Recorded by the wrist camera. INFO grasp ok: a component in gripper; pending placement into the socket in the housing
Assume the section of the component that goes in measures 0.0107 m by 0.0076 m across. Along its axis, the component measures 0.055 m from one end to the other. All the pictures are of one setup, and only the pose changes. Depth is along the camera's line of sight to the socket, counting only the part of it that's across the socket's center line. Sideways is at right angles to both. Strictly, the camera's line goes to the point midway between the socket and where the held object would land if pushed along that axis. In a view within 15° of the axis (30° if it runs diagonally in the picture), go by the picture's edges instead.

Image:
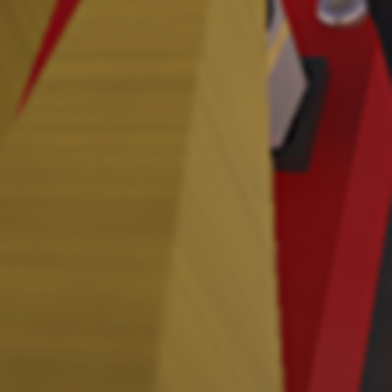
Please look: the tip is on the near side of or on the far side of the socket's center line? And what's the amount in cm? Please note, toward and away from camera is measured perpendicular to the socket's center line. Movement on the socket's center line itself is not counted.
Near side, 0.20 cm
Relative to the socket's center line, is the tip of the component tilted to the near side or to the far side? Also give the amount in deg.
Near side, 6 degrees

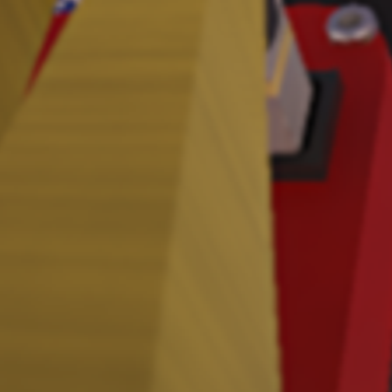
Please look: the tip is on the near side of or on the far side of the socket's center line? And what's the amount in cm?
Near side, 0.16 cm
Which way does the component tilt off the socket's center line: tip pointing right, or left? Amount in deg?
Right, 1 degree
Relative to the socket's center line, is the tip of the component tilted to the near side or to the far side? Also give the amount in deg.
Near side, 3 degrees
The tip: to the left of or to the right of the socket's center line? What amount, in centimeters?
Left, 0.08 cm

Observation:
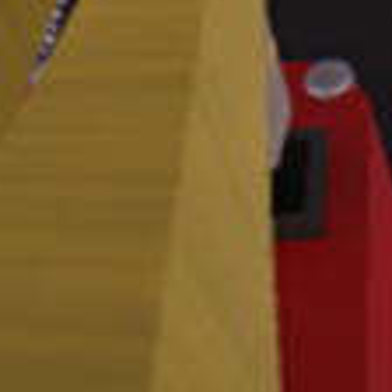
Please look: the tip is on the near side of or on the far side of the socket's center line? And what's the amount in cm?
Near side, 0.03 cm
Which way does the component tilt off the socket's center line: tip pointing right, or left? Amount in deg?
Left, 3 degrees
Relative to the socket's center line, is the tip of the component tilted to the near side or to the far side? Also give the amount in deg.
Near side, 6 degrees
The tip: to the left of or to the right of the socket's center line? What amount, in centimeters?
Left, 0.04 cm

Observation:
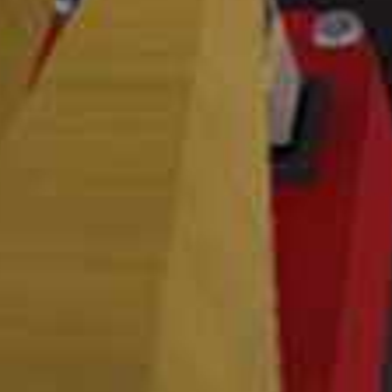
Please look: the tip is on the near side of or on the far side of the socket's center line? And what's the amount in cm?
0.00 cm
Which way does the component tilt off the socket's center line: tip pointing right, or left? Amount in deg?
0 degrees
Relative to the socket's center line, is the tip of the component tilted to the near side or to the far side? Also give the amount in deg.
0 degrees
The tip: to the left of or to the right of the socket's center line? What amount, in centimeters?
0.00 cm

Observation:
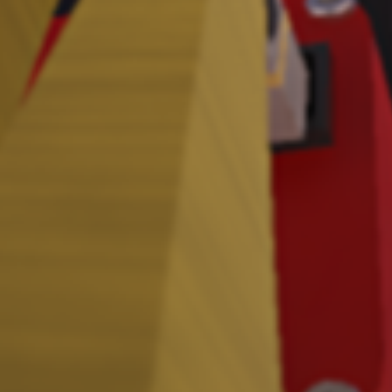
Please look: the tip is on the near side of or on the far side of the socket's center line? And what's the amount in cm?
Near side, 0.53 cm
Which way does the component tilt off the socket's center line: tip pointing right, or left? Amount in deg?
Right, 2 degrees

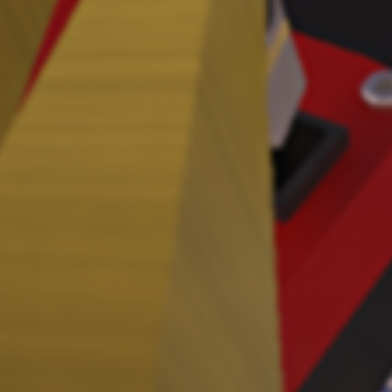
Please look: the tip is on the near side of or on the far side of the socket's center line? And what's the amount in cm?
Near side, 0.22 cm
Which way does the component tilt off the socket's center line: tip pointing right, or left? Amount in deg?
Right, 7 degrees
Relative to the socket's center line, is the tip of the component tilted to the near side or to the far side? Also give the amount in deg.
Far side, 1 degree
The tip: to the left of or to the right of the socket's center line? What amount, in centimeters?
Left, 0.03 cm

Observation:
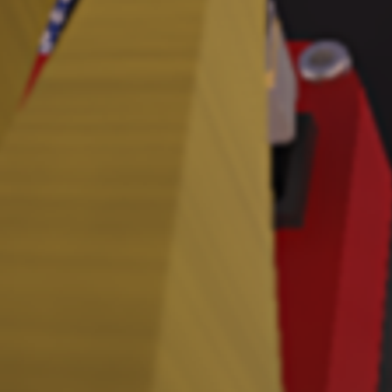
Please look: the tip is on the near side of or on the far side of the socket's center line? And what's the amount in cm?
Far side, 0.38 cm
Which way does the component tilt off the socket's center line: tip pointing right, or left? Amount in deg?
Left, 2 degrees
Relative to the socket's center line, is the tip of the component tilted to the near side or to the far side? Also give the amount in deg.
Near side, 2 degrees
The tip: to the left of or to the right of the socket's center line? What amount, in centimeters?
Right, 0.36 cm

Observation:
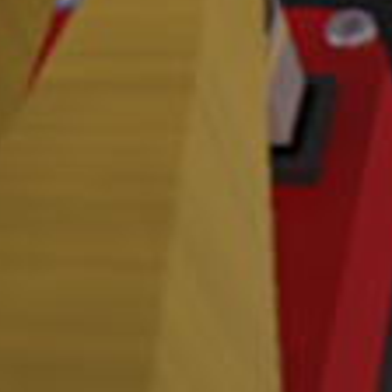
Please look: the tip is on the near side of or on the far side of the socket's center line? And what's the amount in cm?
Far side, 0.03 cm
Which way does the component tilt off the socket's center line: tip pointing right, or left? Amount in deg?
0 degrees
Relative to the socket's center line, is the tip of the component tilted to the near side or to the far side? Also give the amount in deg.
0 degrees
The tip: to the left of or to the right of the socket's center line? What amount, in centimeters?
Left, 0.06 cm
